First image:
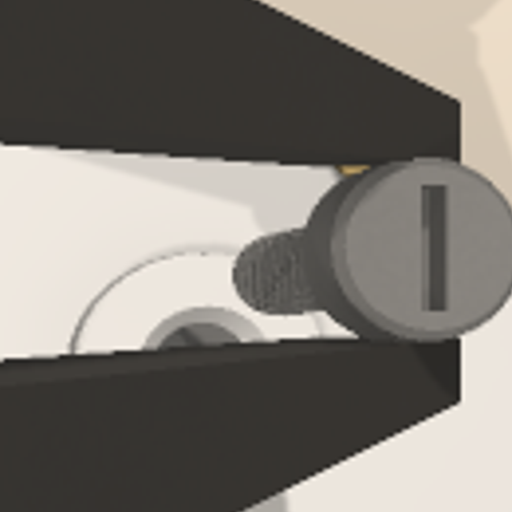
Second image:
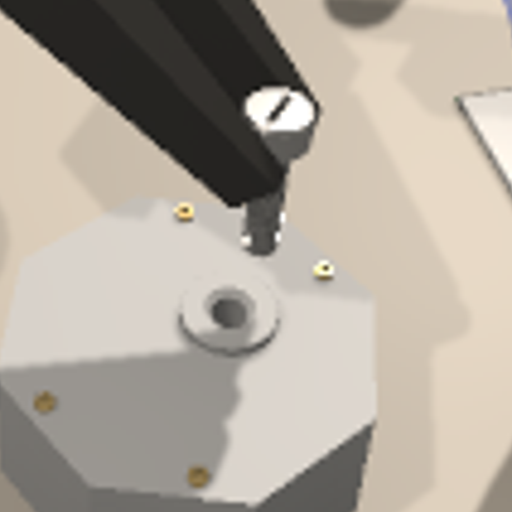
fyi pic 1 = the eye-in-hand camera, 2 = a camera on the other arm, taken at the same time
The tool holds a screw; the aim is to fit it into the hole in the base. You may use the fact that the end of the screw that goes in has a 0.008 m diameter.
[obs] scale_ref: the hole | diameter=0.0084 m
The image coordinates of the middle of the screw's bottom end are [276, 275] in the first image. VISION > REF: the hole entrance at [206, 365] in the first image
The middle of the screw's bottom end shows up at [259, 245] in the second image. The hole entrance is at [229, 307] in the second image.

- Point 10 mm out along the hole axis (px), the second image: [232, 277]
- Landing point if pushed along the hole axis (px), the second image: [255, 283]
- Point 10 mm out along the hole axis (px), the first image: [238, 369]
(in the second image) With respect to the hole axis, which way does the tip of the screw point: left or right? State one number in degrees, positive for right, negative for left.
-1.3
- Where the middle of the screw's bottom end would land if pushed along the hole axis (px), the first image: [233, 274]
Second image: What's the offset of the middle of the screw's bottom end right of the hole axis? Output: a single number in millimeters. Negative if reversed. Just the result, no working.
5
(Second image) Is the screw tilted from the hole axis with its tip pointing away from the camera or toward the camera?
Toward
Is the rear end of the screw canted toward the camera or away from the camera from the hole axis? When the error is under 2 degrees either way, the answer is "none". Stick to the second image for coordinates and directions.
Away
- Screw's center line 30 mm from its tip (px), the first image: [394, 254]
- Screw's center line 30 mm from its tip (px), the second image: [274, 141]
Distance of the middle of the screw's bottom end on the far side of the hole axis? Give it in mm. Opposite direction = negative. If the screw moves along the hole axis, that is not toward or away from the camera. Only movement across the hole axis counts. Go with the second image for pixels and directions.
8
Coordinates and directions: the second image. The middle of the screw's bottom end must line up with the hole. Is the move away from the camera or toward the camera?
Toward
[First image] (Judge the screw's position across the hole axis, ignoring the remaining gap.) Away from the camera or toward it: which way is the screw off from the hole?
away
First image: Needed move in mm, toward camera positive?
2 mm
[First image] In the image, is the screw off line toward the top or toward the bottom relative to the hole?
Toward the top
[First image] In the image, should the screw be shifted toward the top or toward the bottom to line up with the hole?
Toward the bottom
